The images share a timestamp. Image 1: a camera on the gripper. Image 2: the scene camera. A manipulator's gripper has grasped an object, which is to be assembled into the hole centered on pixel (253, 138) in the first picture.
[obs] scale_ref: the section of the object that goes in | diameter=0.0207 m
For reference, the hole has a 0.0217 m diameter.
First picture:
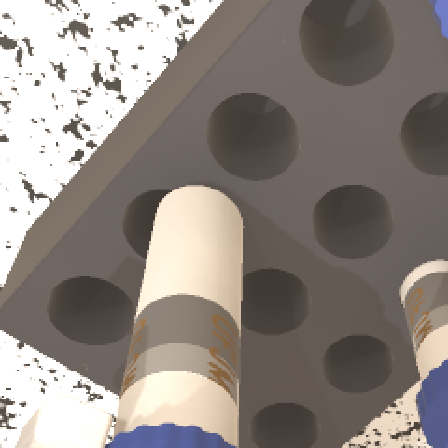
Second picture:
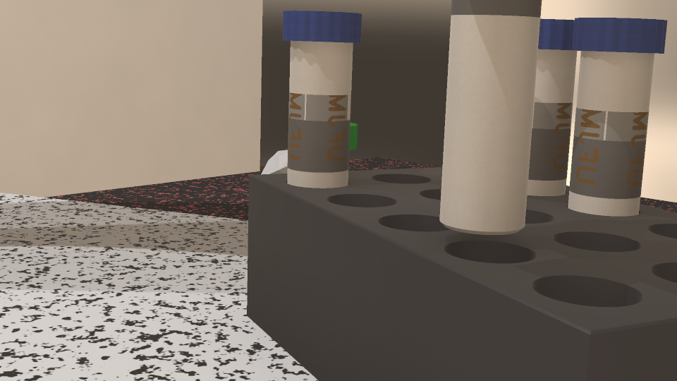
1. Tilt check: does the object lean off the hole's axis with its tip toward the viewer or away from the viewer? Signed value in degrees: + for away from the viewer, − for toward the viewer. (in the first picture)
0
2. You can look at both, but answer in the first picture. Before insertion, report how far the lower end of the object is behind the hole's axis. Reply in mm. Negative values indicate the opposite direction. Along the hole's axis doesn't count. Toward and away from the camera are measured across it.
+22.0
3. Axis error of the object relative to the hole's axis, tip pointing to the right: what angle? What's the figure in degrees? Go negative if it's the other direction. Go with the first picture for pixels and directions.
0
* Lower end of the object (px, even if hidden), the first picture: (200, 222)
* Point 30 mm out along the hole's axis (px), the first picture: (252, 192)
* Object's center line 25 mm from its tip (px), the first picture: (194, 273)
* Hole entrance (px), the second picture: (417, 222)
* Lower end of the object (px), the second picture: (481, 226)
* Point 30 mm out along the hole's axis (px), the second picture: (423, 111)
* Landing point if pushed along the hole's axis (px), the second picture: (480, 242)
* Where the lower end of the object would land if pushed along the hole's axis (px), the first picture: (200, 215)
